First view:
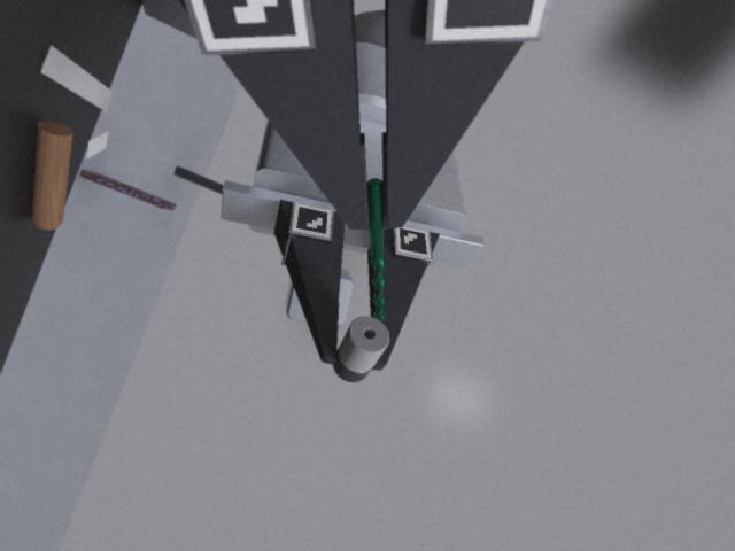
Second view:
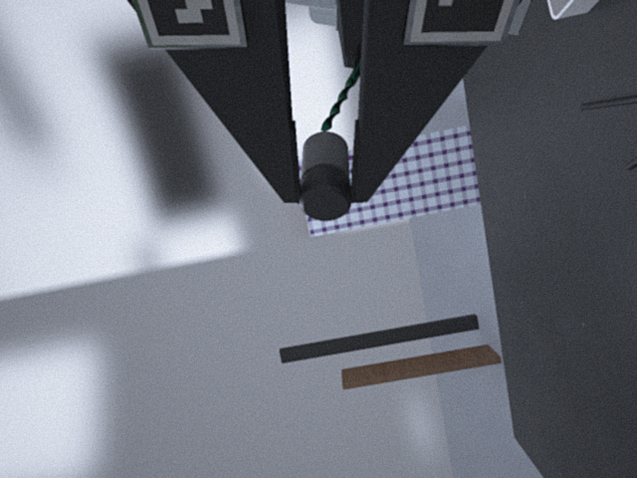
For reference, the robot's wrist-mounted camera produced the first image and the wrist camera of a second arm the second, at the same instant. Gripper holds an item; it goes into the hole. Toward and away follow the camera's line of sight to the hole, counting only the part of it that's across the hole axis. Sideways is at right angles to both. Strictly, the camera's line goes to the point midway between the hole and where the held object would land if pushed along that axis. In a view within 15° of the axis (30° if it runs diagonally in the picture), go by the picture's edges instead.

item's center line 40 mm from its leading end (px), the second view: (359, 67)
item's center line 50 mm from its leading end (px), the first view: (375, 196)

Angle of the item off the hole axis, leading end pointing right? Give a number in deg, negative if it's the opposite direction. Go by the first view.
+17.1

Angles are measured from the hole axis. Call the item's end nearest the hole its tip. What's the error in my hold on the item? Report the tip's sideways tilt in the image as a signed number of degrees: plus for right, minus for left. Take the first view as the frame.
17.1°
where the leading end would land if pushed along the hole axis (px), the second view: (325, 149)
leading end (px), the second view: (325, 129)
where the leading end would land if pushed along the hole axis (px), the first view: (369, 333)
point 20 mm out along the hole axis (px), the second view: (325, 111)

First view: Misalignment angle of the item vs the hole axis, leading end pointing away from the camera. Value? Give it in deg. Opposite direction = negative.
+8.8

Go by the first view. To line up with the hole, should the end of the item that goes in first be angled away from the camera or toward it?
toward
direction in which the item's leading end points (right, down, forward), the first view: [0.04, 0.63, 0.78]
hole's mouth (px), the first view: (369, 333)
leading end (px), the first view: (379, 317)
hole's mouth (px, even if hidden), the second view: (325, 149)
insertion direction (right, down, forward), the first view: [-0.29, 0.60, 0.74]
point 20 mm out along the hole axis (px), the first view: (389, 300)

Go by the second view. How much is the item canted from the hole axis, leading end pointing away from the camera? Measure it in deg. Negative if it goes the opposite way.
+0.1
